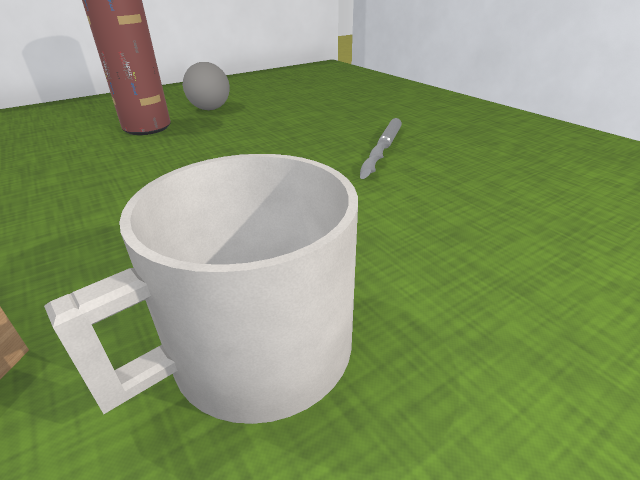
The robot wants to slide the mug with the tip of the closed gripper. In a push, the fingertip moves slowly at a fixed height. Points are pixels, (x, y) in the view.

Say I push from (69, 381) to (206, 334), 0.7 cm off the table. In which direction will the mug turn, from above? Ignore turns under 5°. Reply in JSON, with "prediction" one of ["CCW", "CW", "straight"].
{"prediction": "CW"}
